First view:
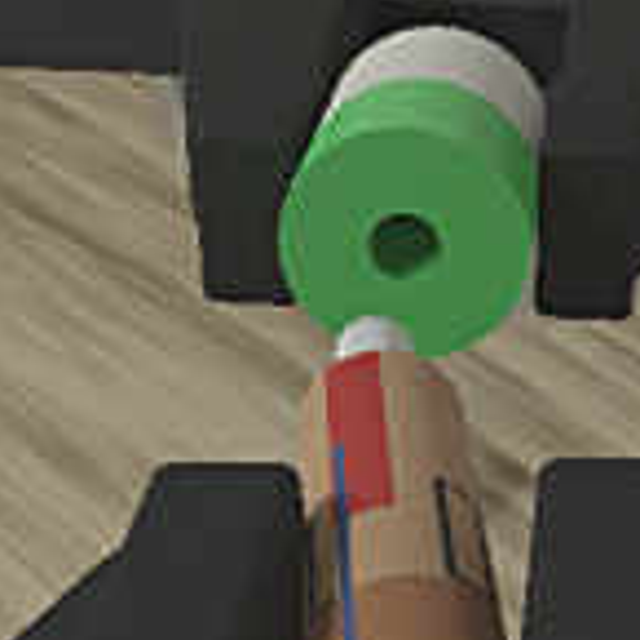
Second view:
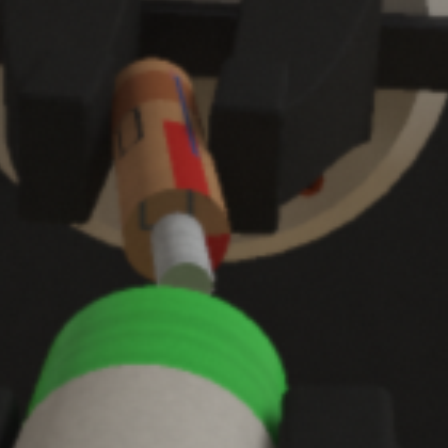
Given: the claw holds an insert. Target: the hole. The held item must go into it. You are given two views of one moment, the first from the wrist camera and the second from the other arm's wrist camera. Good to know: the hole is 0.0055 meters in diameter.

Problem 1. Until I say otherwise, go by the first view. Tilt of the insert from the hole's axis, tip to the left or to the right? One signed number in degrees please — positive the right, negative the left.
-10
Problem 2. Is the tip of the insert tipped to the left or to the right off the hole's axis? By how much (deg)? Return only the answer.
left, 10 degrees
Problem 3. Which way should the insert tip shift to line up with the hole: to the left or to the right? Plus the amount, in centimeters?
0.00 cm
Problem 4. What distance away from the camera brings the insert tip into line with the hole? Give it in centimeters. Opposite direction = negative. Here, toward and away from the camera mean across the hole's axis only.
0.02
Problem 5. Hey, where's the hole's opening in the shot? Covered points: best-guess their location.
[404, 246]
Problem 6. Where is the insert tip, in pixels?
[374, 349]
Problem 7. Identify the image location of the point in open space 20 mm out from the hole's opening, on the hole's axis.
[366, 372]
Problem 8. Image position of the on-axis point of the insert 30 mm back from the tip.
[401, 613]
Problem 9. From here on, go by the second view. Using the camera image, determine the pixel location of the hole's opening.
[165, 393]
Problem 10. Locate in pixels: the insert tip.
[185, 286]
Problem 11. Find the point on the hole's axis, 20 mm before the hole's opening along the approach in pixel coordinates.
[190, 272]
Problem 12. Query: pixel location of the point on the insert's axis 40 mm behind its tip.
[156, 123]
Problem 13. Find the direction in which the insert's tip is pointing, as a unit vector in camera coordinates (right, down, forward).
[0.17, 0.41, -0.90]
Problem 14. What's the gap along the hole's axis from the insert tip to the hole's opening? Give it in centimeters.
1.71 cm
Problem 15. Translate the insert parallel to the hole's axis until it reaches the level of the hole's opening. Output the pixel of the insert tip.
[163, 390]
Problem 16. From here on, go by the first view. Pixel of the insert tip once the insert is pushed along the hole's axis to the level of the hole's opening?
[405, 244]
